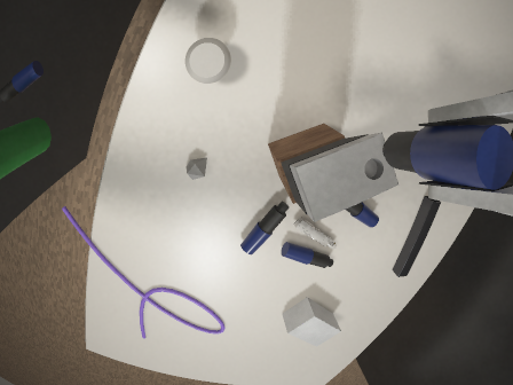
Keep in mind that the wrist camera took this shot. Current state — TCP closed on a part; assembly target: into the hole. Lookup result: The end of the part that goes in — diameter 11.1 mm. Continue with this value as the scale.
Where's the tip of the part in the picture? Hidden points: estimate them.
(391, 149)

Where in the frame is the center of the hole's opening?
(374, 169)

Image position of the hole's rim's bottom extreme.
(373, 179)

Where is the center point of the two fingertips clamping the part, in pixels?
(434, 153)

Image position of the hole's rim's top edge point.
(374, 158)

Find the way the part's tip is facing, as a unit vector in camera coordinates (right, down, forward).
[-0.07, -0.03, 1.00]

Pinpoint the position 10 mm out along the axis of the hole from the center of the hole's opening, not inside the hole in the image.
(381, 170)

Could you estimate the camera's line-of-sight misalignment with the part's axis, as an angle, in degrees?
27°

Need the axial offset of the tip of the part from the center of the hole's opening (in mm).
24.4 mm

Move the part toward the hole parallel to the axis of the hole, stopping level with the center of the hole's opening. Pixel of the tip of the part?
(372, 150)

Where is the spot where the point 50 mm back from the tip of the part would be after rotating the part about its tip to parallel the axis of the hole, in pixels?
(456, 147)

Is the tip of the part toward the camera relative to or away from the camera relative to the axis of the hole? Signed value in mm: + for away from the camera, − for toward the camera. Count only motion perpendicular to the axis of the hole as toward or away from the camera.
-1.7

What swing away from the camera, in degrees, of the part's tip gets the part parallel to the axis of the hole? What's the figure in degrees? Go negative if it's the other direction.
-1

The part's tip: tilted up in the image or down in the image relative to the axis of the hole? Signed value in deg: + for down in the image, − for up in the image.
-3

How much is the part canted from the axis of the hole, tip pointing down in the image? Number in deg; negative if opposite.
-3
